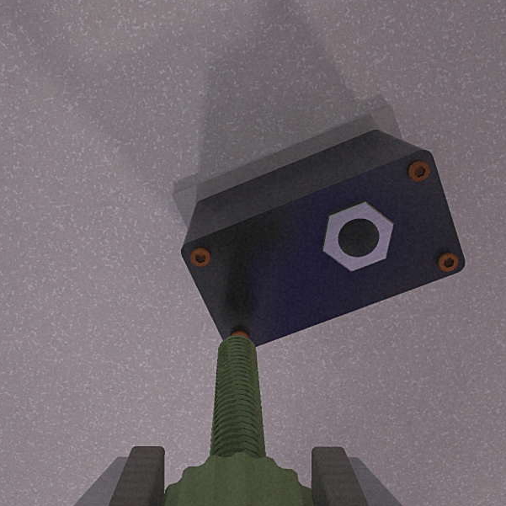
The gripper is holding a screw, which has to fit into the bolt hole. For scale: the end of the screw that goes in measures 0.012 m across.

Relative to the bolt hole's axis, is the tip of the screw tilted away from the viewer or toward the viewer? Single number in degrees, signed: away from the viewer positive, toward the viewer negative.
5
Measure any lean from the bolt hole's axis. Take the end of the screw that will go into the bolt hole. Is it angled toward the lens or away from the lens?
Away from the lens
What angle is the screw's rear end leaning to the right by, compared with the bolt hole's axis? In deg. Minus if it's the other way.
2
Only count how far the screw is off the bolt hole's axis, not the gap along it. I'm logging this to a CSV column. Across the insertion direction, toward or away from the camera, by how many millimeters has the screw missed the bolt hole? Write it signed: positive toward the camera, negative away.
-22.6
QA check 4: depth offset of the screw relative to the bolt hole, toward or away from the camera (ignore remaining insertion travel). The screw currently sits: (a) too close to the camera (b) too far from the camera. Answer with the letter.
b
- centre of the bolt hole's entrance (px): (358, 237)
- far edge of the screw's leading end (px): (242, 368)
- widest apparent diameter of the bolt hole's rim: 42 px
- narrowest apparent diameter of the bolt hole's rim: 38 px
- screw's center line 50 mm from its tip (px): (237, 479)
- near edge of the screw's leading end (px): (232, 335)
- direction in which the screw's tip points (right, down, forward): [-0.01, -0.18, 0.98]
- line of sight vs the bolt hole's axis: 25°
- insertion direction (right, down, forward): [-0.01, -0.27, 0.96]
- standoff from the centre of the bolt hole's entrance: 8.8 mm
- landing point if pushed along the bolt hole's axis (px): (237, 336)
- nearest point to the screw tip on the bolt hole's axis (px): (366, 248)
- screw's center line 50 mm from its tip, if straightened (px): (236, 499)
